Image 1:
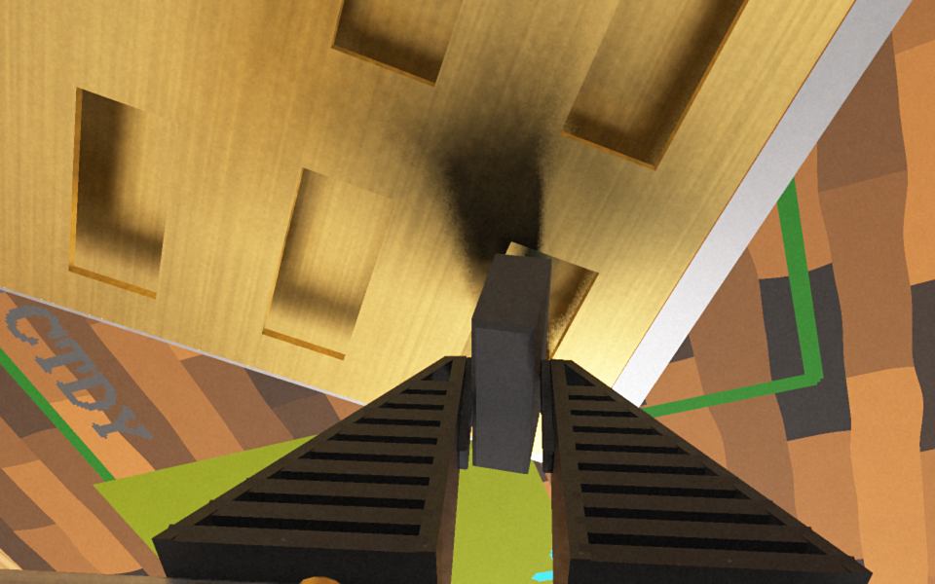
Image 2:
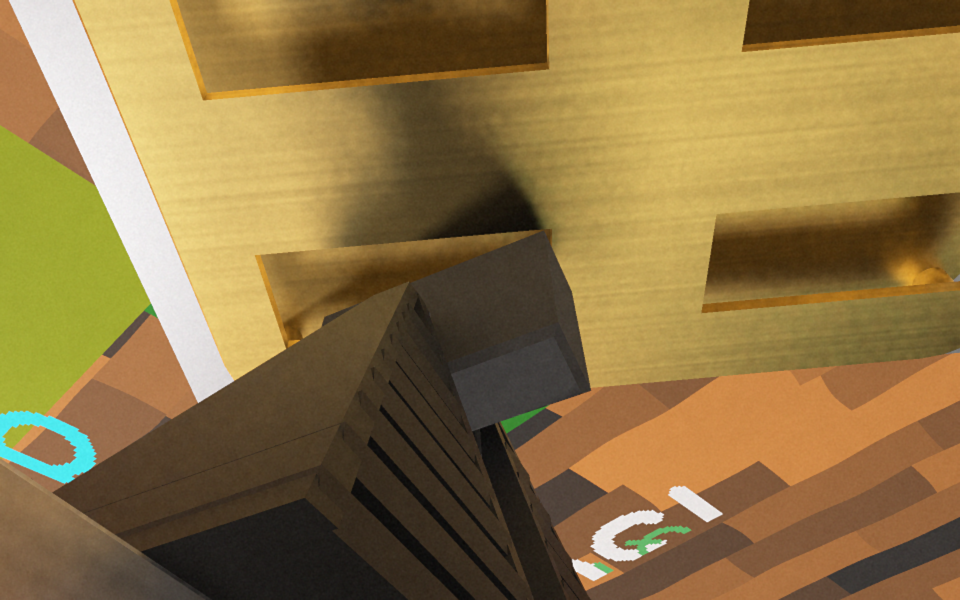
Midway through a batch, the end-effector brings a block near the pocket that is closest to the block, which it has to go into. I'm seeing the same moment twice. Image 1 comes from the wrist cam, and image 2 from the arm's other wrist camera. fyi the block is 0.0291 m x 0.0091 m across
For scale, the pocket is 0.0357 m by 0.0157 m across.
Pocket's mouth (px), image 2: (411, 292)
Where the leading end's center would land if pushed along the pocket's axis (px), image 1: (522, 317)
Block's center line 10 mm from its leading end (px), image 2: (443, 349)
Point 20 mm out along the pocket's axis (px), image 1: (511, 414)
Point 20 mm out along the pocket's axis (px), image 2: (407, 412)
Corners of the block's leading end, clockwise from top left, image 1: (501, 255), (547, 260), (539, 390), (498, 385)
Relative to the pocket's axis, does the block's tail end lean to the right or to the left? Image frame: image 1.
Left
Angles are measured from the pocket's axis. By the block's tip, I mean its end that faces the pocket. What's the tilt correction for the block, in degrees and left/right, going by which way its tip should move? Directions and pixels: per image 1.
7° left
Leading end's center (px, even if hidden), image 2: (447, 300)
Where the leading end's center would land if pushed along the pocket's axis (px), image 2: (446, 285)
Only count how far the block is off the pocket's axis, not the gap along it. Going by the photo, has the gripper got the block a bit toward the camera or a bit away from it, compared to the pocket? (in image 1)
A bit toward the camera, 4 mm.
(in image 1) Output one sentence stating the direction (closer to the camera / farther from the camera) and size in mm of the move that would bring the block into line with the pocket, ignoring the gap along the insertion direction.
Move it 4 mm farther from the camera.
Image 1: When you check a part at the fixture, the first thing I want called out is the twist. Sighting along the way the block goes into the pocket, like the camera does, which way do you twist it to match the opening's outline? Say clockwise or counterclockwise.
clockwise
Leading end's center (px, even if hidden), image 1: (521, 327)
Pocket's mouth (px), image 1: (515, 337)
